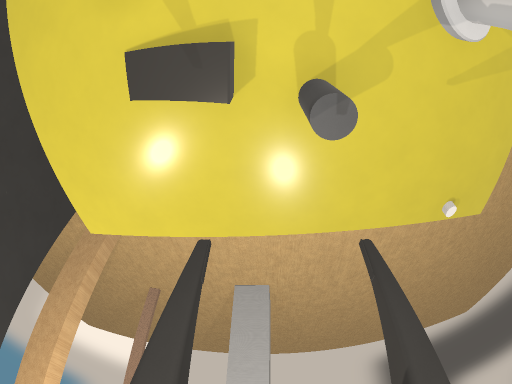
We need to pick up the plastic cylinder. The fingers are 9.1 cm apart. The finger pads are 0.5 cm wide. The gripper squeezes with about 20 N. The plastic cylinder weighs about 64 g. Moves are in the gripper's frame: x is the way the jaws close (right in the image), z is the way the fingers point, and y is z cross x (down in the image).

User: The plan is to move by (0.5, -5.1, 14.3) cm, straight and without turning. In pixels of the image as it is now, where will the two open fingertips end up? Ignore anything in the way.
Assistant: (237, 94) and (327, 97)

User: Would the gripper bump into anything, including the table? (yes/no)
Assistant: yes
